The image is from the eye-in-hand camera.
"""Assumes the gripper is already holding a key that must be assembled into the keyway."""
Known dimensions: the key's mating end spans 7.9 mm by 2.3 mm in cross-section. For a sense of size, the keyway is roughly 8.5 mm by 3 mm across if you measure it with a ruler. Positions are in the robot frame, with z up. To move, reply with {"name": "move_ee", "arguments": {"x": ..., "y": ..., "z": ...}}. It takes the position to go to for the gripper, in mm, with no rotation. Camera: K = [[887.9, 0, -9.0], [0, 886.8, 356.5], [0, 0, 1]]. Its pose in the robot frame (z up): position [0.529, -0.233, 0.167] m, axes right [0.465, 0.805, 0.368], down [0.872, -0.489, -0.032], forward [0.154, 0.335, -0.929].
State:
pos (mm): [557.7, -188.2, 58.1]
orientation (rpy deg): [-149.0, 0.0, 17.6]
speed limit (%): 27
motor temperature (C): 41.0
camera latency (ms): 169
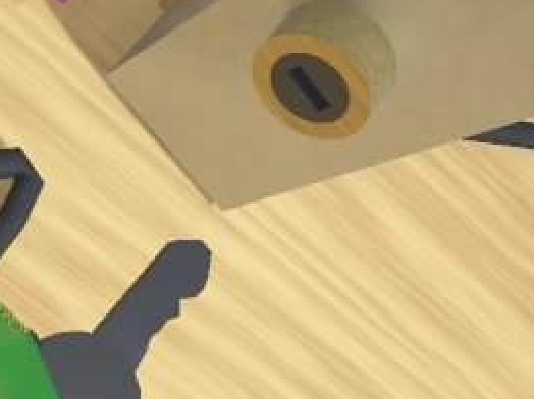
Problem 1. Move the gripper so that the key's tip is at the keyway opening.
{"name": "move_ee", "arguments": {"x": 546.2, "y": -151.8, "z": 50.8}}
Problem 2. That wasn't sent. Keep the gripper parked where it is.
{"name": "move_ee", "arguments": {"x": 557.7, "y": -188.2, "z": 58.1}}
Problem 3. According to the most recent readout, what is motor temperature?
41.0 C
